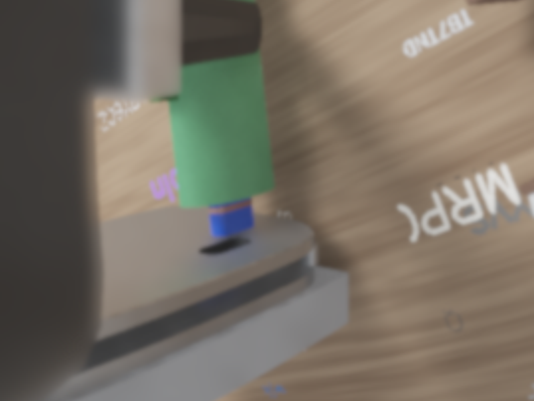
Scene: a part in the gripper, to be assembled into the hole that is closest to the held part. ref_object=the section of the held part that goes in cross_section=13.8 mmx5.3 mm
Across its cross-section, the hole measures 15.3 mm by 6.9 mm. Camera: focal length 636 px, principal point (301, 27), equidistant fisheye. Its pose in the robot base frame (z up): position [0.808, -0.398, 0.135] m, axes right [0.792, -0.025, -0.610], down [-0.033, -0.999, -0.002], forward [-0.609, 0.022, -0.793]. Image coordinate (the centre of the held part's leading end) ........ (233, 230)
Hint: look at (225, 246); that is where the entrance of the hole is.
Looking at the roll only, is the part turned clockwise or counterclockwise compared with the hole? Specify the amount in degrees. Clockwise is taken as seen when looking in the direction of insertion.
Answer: 0°

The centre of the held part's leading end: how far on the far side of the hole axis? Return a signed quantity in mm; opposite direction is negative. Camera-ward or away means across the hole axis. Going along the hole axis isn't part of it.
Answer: +11.1

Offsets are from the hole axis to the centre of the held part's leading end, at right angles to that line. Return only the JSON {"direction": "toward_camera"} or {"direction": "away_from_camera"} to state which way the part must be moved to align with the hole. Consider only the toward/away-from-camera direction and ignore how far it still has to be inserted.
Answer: {"direction": "toward_camera"}

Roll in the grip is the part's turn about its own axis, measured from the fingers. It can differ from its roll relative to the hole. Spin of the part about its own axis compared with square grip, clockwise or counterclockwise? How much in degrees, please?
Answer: Clockwise, 23°

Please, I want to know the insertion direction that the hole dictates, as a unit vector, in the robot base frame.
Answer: [0.00, -1.00, 0.00]

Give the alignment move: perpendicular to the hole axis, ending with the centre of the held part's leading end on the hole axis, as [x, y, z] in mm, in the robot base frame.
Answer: [6.2, 0.0, 9.5]

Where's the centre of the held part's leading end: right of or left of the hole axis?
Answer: Right

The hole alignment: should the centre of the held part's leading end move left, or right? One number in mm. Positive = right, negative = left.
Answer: -2.2

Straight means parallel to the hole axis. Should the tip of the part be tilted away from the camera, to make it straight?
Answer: Yes

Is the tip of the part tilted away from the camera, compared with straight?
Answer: No

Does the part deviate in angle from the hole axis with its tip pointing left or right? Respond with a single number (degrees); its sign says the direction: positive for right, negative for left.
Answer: +4

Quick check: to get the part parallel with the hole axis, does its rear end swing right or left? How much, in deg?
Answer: Right, 4°

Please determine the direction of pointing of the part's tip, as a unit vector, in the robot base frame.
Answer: [0.11, -0.99, 0.01]

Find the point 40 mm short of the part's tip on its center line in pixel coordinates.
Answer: (216, 77)

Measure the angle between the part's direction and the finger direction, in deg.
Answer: 94°

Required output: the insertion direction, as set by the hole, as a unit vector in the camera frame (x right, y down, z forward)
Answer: [0.02, 1.00, -0.02]

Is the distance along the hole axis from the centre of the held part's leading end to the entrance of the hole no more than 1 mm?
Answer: Yes

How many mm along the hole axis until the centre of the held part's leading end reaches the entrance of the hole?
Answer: 0.5 mm

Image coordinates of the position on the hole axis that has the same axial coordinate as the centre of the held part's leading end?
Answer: (225, 244)
